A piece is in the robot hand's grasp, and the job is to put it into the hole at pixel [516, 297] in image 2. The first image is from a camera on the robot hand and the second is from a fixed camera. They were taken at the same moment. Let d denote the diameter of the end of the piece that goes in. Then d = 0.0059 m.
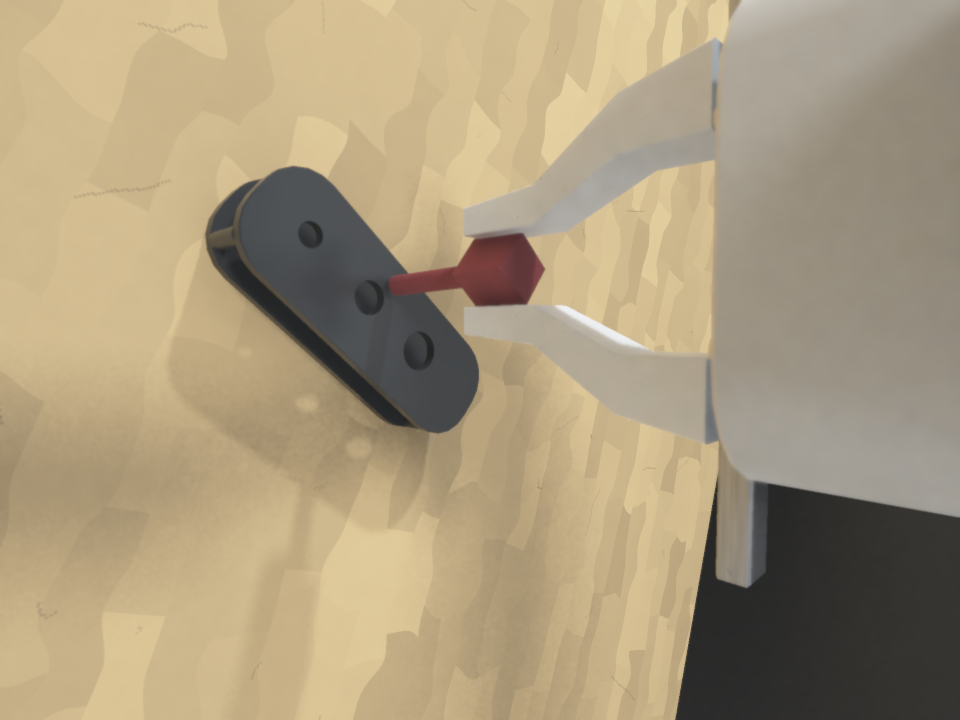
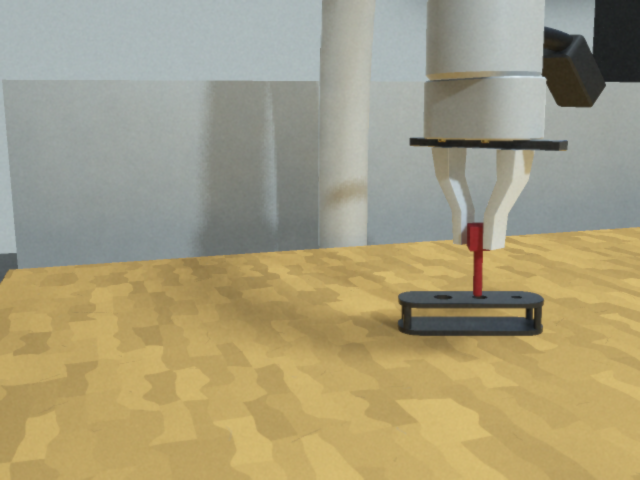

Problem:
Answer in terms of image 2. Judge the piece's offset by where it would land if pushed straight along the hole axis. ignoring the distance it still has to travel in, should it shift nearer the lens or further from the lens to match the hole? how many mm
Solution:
further from the lens, 12.4 mm
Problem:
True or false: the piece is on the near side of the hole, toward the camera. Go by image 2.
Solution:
True
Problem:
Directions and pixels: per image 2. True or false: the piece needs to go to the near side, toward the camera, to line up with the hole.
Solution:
False
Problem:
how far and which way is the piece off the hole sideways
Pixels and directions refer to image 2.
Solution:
25.0 mm left
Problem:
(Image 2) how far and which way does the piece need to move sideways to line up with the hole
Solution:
25.0 mm right
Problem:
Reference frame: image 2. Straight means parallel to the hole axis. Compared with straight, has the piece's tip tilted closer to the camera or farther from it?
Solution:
Farther from the camera.
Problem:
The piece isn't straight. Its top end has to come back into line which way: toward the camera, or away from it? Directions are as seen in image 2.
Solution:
away
